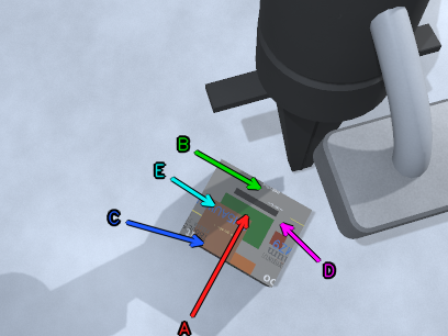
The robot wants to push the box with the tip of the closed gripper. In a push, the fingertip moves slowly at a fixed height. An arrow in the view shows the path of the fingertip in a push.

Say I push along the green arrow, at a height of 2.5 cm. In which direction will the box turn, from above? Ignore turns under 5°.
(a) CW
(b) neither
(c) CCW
a
